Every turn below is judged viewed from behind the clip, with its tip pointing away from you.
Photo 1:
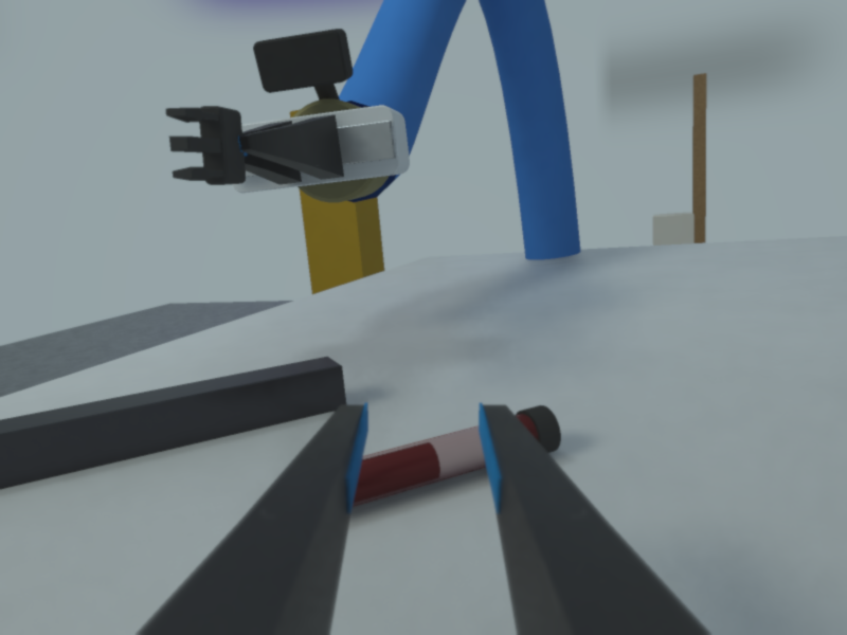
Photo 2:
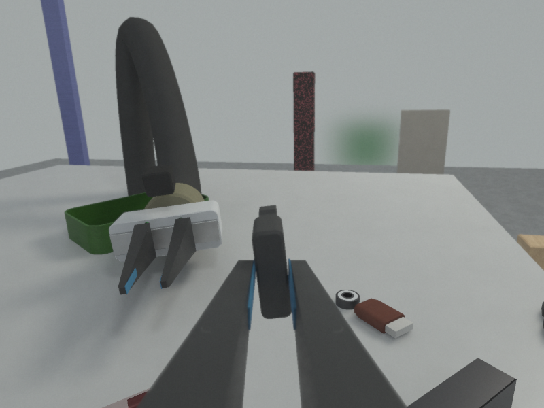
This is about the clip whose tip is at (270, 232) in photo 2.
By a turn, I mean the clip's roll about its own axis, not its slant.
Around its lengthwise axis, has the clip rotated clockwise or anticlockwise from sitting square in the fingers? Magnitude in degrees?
anticlockwise, 6°
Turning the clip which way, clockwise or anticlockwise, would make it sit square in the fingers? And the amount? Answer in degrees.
clockwise, 6°
